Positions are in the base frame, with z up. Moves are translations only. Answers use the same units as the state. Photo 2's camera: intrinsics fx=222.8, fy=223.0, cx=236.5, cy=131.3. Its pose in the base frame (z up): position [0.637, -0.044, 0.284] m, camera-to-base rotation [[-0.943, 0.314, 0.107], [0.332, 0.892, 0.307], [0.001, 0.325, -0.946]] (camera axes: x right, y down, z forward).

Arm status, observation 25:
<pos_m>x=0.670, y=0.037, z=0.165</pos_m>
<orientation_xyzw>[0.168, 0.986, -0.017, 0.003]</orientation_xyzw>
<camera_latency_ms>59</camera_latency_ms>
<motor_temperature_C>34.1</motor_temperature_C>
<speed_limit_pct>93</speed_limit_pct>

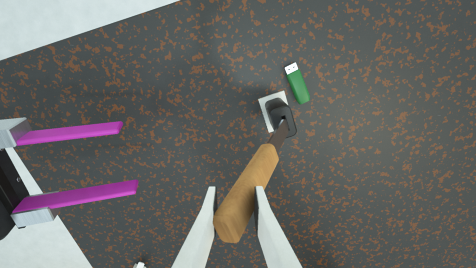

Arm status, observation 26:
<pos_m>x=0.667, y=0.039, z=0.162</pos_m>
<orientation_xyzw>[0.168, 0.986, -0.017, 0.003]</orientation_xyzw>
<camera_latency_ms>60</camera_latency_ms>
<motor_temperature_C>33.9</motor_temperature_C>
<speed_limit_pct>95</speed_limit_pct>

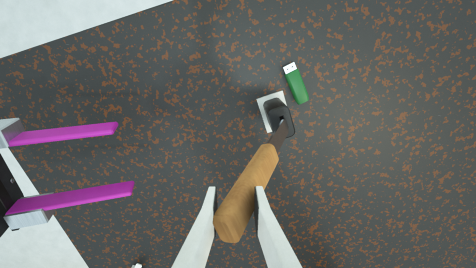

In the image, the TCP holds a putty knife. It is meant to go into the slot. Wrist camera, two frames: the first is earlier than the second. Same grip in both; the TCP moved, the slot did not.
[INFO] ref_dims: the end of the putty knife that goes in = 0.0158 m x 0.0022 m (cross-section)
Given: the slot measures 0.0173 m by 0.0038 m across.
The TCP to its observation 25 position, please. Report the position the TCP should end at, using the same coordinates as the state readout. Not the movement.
x=0.670, y=0.037, z=0.165
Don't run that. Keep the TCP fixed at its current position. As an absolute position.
x=0.667, y=0.039, z=0.162
